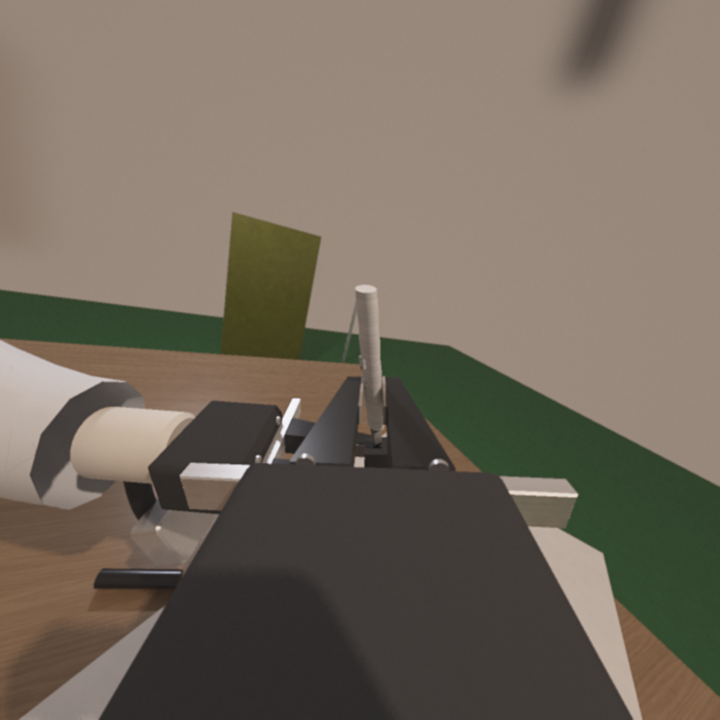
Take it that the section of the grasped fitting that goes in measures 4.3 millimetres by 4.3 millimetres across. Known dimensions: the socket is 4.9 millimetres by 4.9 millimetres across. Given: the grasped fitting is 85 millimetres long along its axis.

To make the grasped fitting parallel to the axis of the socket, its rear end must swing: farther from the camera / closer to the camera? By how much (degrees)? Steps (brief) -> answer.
Tip at (376, 440)
50 mm back along its center line: (371, 363)
If it were straight, that would be at (371, 358)
The difference has a component of 4.8 px closer to the camera
At about 0.89 px/mm, that's 4.8 / 0.89 = 5.4 mm
Its rear end leans asin(5.4 / 50) = 6° that way, so its tip points farther from the camera
Answer: 6° farther
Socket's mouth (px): (377, 445)
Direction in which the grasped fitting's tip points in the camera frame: [0.09, 0.86, 0.51]
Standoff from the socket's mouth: 5.3 mm
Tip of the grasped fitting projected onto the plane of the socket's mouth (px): (377, 448)
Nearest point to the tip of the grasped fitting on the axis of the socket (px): (376, 438)
